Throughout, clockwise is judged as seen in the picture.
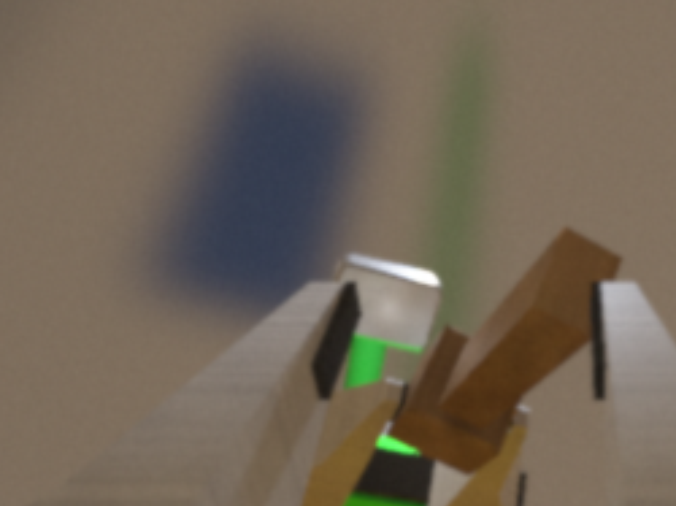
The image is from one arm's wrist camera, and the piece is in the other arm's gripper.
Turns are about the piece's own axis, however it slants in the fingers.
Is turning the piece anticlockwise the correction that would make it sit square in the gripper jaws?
yes
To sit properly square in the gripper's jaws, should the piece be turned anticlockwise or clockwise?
anticlockwise
